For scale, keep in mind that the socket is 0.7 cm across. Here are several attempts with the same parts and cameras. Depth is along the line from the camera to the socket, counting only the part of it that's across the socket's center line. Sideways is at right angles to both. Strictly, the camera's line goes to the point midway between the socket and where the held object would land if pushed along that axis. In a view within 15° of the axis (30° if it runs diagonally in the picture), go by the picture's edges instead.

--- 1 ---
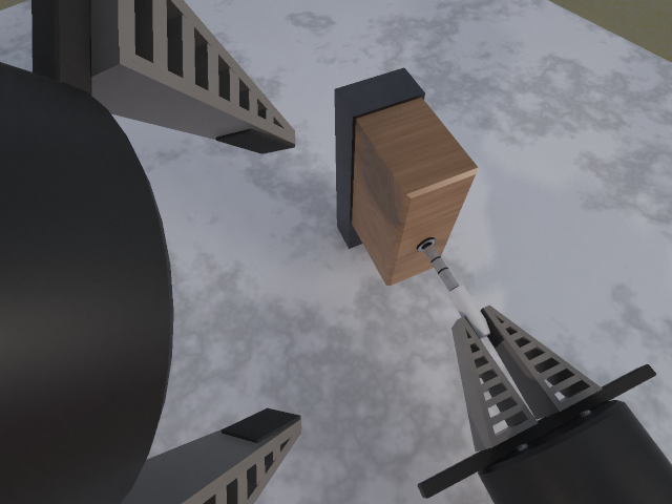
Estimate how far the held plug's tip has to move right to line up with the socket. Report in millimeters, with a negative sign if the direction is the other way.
0.0

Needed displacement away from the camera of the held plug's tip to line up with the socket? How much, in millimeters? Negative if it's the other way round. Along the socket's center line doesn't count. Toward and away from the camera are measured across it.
0.0

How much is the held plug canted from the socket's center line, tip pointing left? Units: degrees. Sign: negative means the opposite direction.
0.0
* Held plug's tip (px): (427, 247)
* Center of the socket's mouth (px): (426, 245)
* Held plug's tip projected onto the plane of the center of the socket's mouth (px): (426, 245)

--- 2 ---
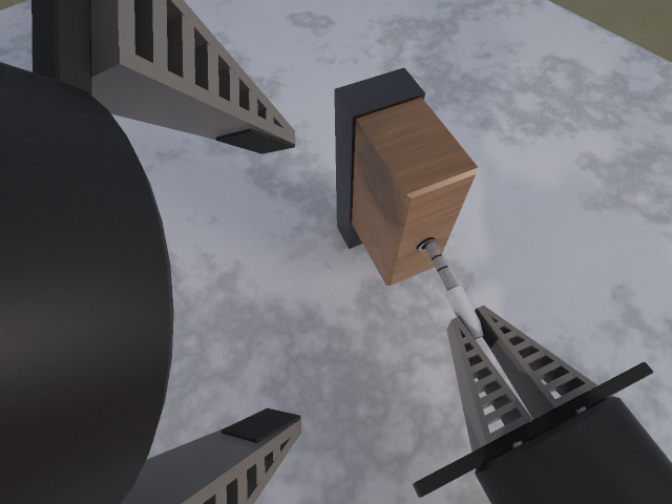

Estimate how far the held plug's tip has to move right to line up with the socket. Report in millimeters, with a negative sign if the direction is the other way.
-2.0

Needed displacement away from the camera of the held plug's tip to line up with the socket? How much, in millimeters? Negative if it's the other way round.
0.6

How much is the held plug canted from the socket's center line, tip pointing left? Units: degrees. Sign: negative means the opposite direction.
-5.5
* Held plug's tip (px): (429, 243)
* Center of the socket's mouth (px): (426, 245)
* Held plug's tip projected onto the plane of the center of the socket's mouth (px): (429, 243)

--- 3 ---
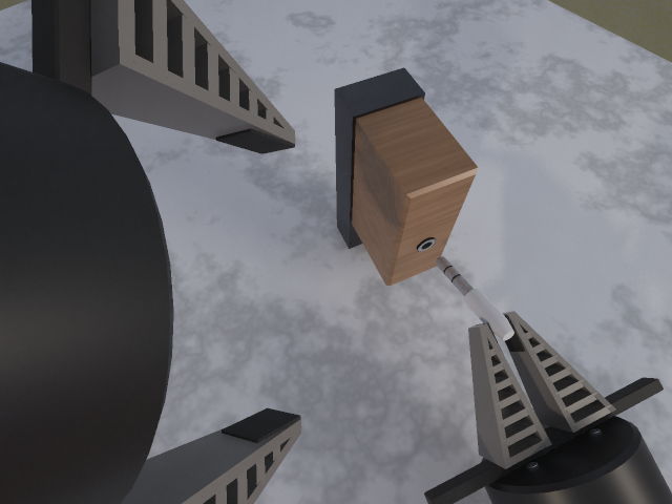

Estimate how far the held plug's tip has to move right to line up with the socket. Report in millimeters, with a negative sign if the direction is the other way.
-1.6

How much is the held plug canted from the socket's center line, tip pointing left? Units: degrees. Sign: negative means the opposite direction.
7.6
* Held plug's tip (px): (439, 259)
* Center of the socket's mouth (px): (426, 245)
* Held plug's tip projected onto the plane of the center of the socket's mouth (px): (429, 244)

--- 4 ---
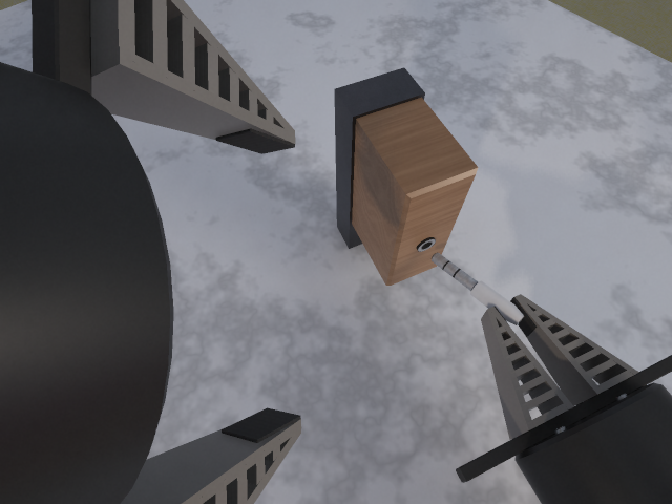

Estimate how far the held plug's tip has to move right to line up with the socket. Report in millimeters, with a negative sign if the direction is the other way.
-0.2

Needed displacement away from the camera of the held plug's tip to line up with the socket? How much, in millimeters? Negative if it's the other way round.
-7.0

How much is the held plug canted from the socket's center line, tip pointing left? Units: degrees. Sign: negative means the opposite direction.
19.4
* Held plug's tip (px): (433, 256)
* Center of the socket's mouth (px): (426, 245)
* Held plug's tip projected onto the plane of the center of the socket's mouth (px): (429, 249)

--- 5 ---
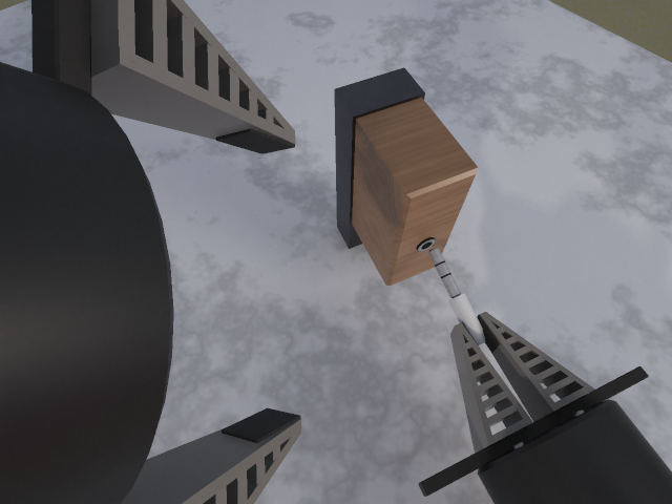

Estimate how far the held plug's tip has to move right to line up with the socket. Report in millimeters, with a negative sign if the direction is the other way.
-1.7

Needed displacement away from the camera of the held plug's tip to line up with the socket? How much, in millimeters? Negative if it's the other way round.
-0.9

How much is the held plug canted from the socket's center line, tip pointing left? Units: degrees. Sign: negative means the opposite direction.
-6.2
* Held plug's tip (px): (432, 249)
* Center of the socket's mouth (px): (426, 245)
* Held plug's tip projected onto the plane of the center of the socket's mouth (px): (429, 244)

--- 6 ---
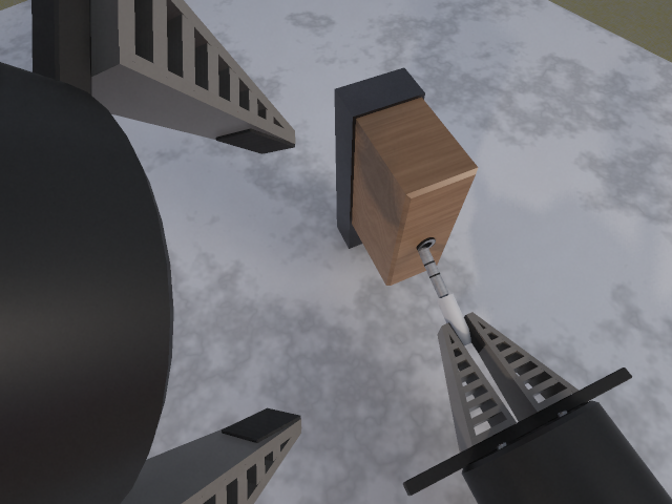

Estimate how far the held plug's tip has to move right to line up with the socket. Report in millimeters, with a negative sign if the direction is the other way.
2.9

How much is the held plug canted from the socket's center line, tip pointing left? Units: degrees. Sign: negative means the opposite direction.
-7.9
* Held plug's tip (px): (422, 248)
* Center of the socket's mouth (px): (426, 245)
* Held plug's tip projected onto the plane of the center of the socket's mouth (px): (421, 247)

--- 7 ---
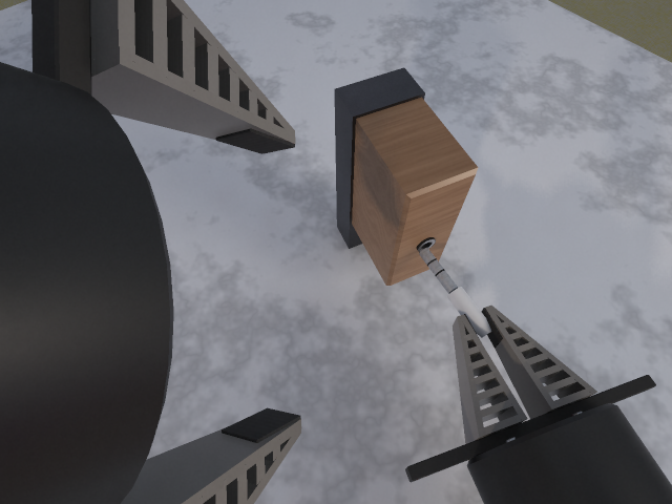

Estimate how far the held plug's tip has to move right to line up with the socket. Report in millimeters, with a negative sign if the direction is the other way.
3.4

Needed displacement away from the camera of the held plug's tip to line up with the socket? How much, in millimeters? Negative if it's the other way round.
-0.7

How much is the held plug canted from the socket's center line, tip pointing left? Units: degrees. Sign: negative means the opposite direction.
4.7
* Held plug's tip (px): (422, 249)
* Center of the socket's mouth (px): (426, 245)
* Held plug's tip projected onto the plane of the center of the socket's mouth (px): (421, 249)

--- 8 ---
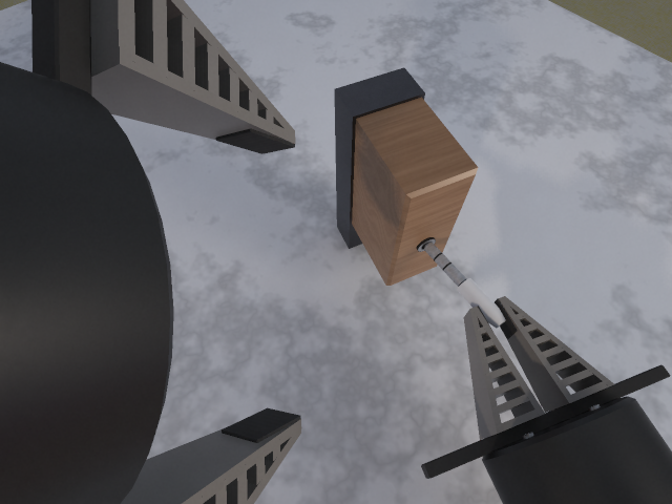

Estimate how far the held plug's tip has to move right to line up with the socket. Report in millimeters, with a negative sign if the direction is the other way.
-0.4

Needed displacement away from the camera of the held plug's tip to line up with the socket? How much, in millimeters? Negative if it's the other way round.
1.3

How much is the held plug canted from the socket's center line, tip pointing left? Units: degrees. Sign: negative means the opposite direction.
9.7
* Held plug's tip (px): (427, 245)
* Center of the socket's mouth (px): (426, 245)
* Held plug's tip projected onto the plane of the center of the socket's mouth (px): (426, 244)
